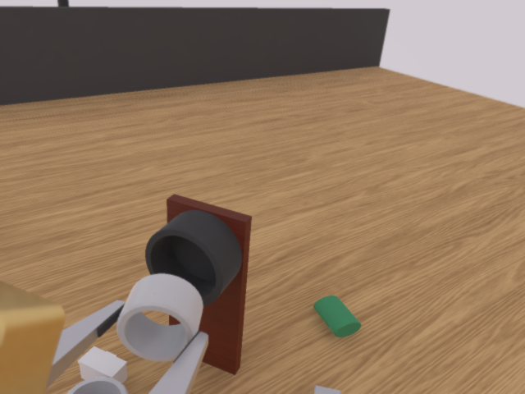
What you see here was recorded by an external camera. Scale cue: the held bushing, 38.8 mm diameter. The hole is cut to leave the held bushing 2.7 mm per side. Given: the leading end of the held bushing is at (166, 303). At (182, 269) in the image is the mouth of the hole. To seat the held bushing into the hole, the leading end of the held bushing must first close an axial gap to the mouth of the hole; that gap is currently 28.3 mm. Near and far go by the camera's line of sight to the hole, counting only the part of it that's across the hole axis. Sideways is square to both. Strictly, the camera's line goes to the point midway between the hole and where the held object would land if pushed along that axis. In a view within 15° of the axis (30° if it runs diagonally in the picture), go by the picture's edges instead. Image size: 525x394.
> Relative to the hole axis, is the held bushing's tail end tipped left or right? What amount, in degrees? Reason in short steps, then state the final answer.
Leading end at (166, 303)
20 mm back along its center line: (156, 331)
If it were straight, that would be at (143, 327)
The difference has a component of 12.2 px right
At about 2.04 px/mm, that's 12.2 / 2.04 = 6.0 mm
Its tail end leans asin(6.0 / 20) = 17° that way, so its leading end points left
Answer: 17° right
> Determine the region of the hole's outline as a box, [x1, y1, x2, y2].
[150, 235, 215, 301]
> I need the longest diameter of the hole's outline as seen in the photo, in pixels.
76
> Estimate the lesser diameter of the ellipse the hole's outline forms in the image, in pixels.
53
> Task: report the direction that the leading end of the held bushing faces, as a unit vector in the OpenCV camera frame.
[0.05, -0.47, 0.88]
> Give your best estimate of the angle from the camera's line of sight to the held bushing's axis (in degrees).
43
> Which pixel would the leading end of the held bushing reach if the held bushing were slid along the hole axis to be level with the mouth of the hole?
(194, 274)
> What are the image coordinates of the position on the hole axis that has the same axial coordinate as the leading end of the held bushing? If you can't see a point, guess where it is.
(153, 297)
